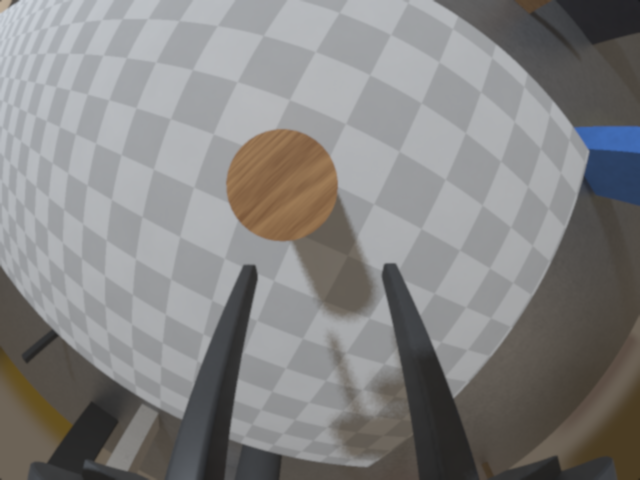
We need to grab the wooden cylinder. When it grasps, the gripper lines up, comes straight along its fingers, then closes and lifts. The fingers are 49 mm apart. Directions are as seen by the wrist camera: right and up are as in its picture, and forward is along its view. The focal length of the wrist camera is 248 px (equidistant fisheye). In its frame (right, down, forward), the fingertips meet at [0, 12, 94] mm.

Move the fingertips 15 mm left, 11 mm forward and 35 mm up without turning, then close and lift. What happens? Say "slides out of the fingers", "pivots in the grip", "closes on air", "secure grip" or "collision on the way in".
secure grip

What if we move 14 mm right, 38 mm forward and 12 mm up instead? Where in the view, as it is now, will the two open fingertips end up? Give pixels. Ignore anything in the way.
[300, 240] and [390, 240]

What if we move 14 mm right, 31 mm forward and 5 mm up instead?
[298, 254] and [393, 253]
